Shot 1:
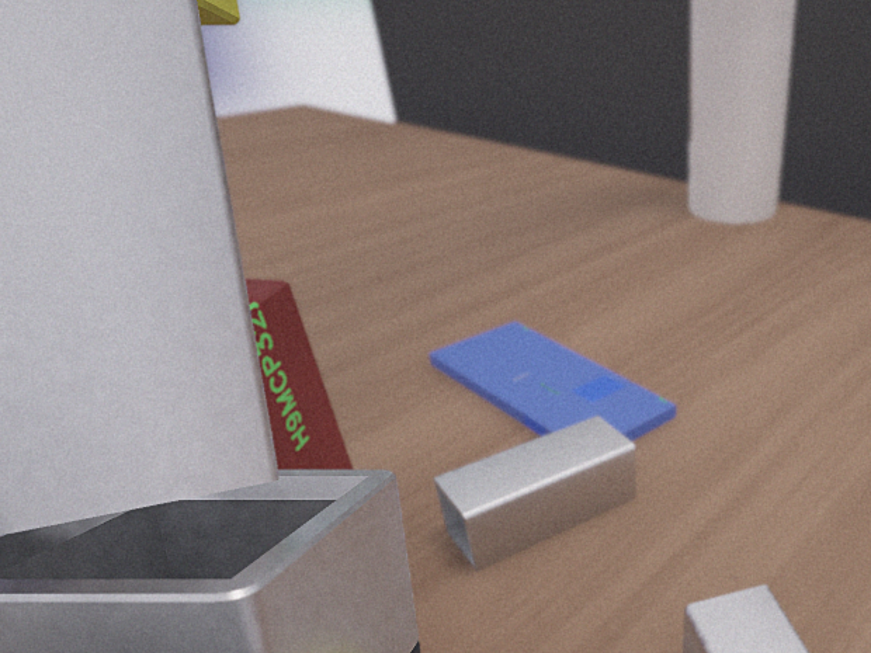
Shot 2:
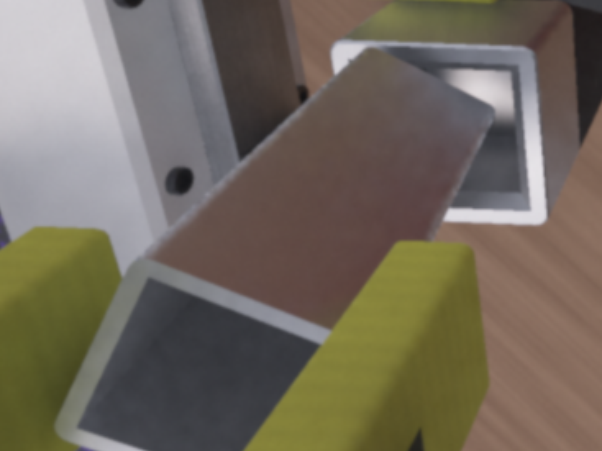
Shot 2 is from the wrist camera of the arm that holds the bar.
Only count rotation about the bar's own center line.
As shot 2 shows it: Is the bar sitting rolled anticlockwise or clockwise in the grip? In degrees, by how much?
30° clockwise
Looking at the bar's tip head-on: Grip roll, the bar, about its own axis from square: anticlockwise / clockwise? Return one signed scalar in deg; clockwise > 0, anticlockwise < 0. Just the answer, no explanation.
-30
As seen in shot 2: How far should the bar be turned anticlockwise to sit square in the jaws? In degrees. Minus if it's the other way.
+30
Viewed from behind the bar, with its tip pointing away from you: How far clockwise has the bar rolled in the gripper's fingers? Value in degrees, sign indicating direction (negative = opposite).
+30
